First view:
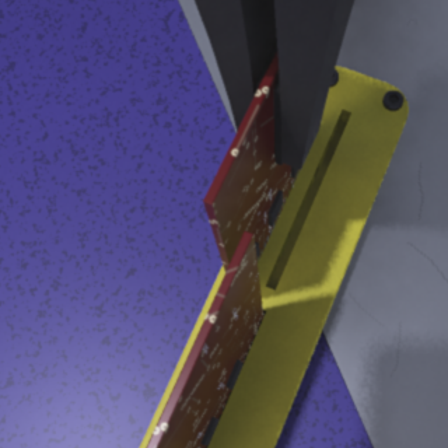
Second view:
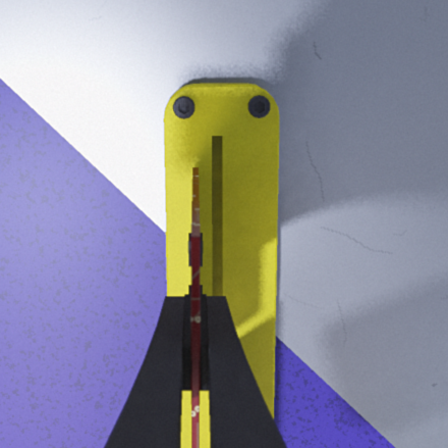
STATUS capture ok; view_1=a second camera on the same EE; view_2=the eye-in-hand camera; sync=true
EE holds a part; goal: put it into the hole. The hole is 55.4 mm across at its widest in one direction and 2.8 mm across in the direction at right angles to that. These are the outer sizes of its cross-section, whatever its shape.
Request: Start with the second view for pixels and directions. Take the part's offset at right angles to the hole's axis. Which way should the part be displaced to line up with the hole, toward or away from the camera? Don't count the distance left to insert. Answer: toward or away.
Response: toward

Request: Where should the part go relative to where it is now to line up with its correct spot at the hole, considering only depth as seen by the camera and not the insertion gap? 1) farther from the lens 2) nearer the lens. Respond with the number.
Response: 2

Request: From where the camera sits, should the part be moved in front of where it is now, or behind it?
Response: in front

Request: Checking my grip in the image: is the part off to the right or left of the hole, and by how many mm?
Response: Left, 6.3 mm

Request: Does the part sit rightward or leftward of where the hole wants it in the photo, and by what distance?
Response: Leftward, 6.3 mm

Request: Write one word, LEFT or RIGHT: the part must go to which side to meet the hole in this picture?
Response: RIGHT
